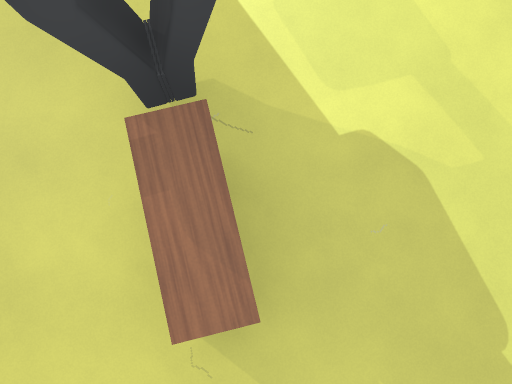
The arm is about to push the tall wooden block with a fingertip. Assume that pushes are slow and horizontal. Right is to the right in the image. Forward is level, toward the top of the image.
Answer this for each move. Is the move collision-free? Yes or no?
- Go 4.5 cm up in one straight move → Yes
